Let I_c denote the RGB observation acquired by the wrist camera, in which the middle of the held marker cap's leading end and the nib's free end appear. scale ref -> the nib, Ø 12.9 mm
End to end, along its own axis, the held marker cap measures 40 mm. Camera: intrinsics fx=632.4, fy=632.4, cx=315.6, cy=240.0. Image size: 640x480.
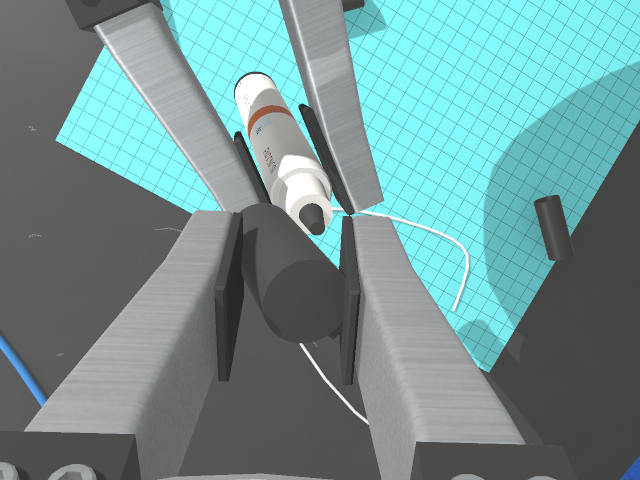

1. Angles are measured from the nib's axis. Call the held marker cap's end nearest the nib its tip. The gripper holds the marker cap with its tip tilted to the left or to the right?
The tip is tilted to the left.
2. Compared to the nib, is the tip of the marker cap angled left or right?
Left.
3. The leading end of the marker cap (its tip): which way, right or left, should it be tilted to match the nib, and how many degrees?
Right, 7.6°
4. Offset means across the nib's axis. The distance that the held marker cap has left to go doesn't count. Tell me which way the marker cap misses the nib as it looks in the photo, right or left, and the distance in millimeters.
Left, 13.6 millimeters
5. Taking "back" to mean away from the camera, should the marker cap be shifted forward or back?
back
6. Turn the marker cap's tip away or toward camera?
toward
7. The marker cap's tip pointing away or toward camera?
away
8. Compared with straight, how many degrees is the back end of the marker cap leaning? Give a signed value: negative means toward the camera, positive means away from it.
-8.4°
